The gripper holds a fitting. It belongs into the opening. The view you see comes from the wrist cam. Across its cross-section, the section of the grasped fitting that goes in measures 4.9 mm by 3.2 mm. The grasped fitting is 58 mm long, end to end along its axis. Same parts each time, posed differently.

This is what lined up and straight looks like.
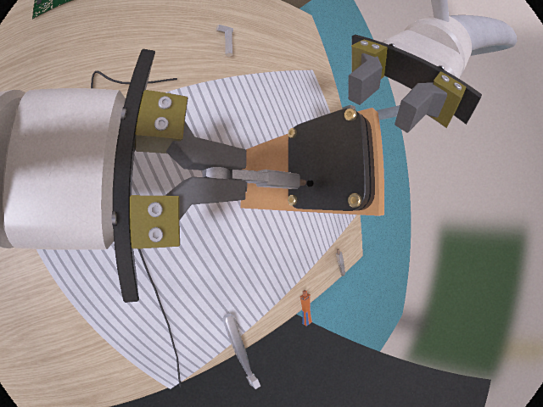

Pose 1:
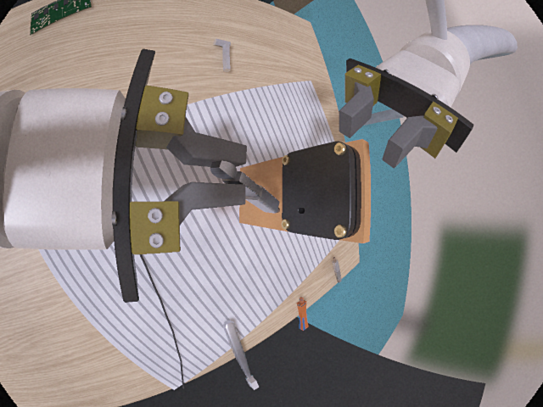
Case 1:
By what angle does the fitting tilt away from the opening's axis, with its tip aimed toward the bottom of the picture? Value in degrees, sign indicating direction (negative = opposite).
+18

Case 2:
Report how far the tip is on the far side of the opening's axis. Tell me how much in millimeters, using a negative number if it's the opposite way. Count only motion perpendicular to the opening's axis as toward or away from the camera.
+6.1

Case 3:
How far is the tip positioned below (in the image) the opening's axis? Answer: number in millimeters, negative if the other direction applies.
-0.6
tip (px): x=276, y=210
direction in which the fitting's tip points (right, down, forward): [0.43, 0.34, 0.84]

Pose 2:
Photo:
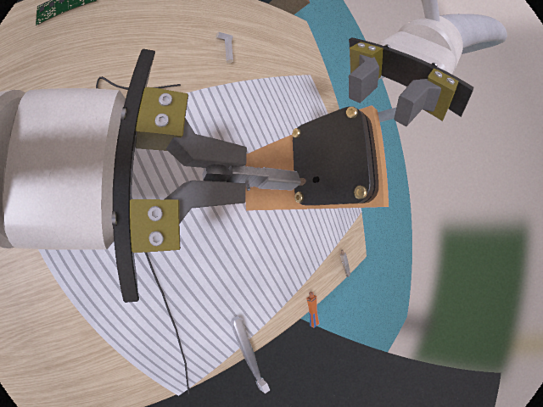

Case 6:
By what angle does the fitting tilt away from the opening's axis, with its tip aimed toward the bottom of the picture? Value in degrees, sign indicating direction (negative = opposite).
0

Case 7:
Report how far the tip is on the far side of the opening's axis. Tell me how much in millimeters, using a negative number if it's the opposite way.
-0.5

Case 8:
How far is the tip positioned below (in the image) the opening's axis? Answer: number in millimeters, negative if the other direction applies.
+2.2
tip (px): x=303, y=181
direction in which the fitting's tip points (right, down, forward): [0.79, 0.00, 0.62]

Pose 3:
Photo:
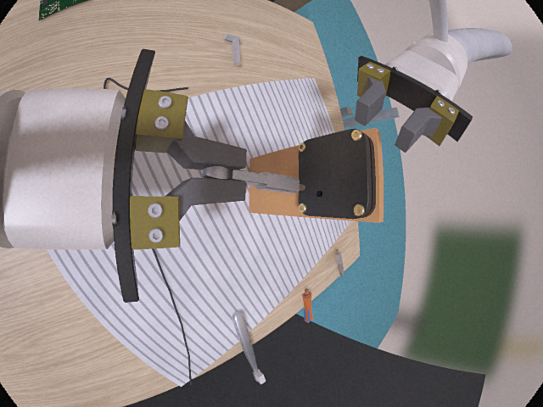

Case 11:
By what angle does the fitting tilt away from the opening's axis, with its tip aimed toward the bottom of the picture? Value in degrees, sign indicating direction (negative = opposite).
+3

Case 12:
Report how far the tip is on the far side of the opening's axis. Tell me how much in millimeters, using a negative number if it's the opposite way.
-5.1

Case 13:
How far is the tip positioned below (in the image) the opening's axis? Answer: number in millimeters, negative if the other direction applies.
-3.0
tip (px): x=302, y=187
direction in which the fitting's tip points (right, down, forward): [0.78, 0.06, 0.63]
